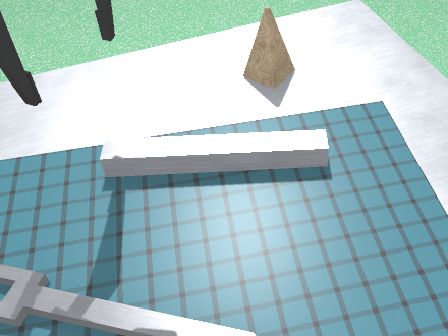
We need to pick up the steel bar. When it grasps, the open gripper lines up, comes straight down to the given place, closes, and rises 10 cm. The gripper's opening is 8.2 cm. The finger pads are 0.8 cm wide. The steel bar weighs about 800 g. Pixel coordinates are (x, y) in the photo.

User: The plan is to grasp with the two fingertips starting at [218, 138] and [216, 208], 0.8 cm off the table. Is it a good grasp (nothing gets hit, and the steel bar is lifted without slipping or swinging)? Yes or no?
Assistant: Yes
